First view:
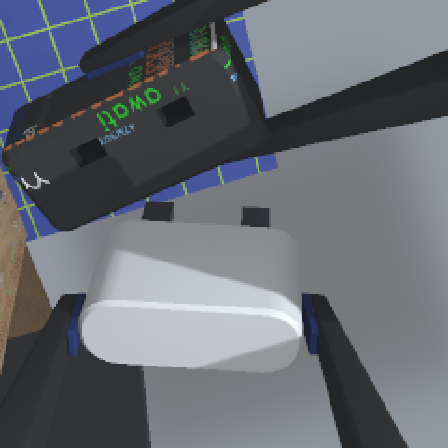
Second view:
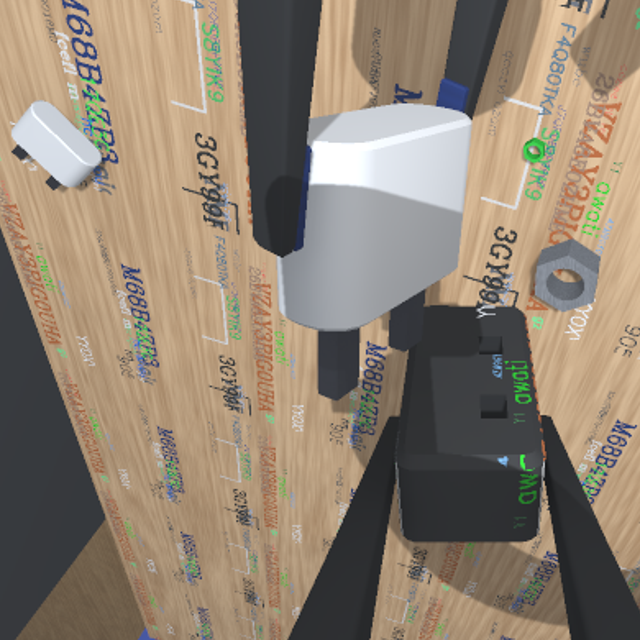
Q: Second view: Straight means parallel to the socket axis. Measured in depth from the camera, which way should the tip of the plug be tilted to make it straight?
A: Away from the camera
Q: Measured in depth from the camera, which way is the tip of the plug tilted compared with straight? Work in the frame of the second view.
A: Toward the camera
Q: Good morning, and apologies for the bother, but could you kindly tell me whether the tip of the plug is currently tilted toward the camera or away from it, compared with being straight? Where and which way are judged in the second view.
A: Toward
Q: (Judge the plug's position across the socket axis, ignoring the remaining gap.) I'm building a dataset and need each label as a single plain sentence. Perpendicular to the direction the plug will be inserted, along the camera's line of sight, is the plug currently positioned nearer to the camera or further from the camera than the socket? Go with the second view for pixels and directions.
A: It is positioned nearer to the camera.
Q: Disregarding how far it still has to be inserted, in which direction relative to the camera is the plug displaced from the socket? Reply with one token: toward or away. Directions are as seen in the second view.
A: toward
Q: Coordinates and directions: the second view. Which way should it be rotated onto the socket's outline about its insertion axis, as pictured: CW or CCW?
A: CCW
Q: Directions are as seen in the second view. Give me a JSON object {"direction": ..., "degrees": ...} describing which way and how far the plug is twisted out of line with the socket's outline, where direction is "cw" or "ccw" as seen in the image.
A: {"direction": "cw", "degrees": 27.3}
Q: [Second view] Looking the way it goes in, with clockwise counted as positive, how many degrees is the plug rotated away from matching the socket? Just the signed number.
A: +27.3
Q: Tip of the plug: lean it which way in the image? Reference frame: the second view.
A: Right
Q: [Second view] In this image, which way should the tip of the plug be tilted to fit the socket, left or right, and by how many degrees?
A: Right, 6.1 degrees
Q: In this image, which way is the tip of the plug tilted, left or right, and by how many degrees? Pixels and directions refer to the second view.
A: Left, 6.1 degrees
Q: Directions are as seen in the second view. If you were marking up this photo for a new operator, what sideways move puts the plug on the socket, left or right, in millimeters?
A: Right, 22.8 mm
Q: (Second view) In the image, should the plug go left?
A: No
